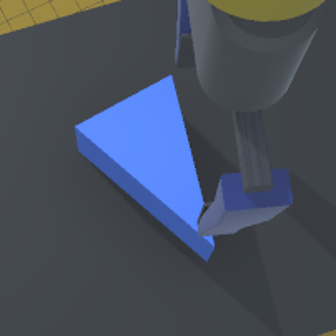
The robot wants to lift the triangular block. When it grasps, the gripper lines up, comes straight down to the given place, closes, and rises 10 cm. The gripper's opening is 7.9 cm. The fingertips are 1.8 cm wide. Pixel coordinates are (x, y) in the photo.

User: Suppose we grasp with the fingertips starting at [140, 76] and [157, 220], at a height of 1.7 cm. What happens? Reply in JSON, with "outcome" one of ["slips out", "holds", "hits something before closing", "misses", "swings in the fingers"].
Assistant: {"outcome": "hits something before closing"}
